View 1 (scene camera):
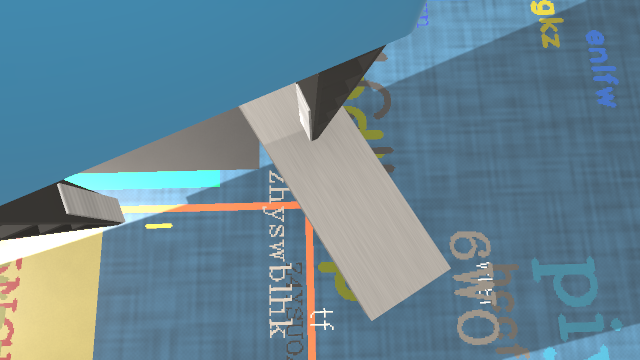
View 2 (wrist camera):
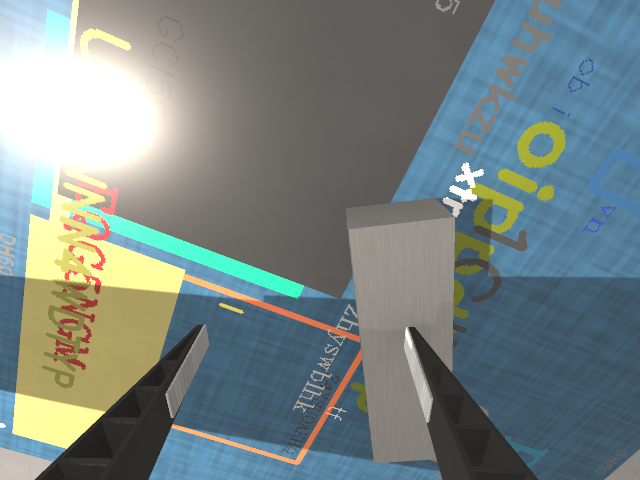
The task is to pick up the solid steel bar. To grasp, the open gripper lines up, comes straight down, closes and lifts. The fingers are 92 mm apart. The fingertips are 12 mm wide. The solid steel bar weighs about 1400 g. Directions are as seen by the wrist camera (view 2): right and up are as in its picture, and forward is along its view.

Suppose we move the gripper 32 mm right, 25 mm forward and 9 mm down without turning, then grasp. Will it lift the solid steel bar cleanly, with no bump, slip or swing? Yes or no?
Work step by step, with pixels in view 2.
Open fingertips: [281, 337] and [451, 340]
Their height above the table: 11 mm
Way in: clear.
The fingers overlap it by 18 mm from their tips.
Width at the pads: 43 mm
Once gripped, the pads press on it head-on.
Weight: about 1400 g
Center of mass: [401, 342], 2 mm horizontally from the middle of where it's gripped
The pads can hold that.
Answer: Yes
